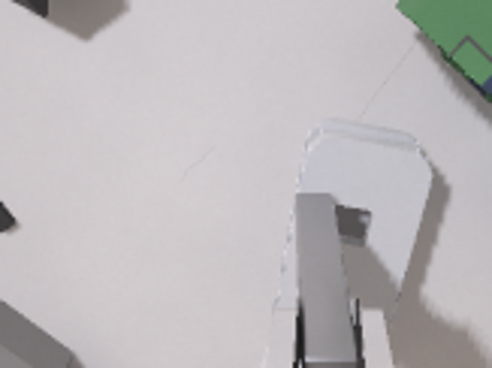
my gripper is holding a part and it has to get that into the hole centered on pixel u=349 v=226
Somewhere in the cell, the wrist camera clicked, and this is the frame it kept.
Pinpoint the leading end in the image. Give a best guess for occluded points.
[313, 209]

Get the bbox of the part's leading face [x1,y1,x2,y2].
[297, 194, 330, 224]

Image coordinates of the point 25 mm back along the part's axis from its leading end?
[317, 250]

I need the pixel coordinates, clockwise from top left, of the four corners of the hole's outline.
[334, 204], [373, 211], [364, 247], [326, 240]

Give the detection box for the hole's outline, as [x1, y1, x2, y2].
[326, 204, 373, 247]

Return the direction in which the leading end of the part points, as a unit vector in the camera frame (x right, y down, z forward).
[0.00, -0.51, 0.86]

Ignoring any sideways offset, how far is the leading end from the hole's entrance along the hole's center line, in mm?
0.7 mm

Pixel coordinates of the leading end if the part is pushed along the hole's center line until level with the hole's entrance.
[313, 208]

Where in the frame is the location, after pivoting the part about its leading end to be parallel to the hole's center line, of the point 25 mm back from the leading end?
[313, 243]

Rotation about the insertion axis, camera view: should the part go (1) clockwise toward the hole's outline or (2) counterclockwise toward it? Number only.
1

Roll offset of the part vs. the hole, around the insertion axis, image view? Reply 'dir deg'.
ccw 10

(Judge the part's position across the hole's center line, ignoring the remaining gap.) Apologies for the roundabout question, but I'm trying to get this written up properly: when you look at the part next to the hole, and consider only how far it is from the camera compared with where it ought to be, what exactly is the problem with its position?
It's too close to the camera

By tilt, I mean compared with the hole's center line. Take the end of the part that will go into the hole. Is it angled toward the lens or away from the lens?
Toward the lens

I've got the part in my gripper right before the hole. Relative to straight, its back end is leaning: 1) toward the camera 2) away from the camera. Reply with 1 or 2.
2
